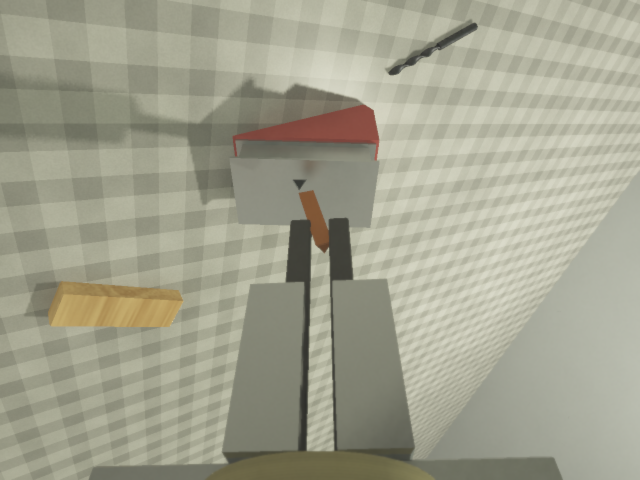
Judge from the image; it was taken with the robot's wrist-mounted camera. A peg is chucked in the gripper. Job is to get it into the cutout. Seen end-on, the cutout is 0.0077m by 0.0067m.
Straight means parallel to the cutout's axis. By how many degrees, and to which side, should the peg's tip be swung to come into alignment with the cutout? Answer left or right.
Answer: 14 degrees, right
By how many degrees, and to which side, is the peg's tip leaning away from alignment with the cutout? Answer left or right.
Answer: 14 degrees, left
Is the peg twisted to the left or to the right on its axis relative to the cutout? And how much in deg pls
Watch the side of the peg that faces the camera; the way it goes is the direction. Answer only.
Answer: Left, 5°
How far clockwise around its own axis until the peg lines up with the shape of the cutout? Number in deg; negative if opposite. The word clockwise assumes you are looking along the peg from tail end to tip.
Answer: 5
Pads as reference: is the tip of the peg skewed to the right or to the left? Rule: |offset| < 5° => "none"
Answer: Left
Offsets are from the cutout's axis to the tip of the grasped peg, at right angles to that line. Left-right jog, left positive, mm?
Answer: 3.8 mm
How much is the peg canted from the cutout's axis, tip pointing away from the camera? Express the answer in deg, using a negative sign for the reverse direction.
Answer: 0
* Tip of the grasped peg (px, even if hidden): (306, 194)
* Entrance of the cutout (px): (299, 183)
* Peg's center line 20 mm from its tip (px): (315, 221)
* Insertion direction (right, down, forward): [0.01, -0.67, 0.74]
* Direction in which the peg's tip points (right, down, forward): [-0.23, -0.67, 0.70]
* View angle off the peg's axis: 39°
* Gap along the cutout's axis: 9.3 mm
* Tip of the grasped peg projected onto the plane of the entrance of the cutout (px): (306, 183)
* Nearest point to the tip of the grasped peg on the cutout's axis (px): (298, 194)
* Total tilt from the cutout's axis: 14°
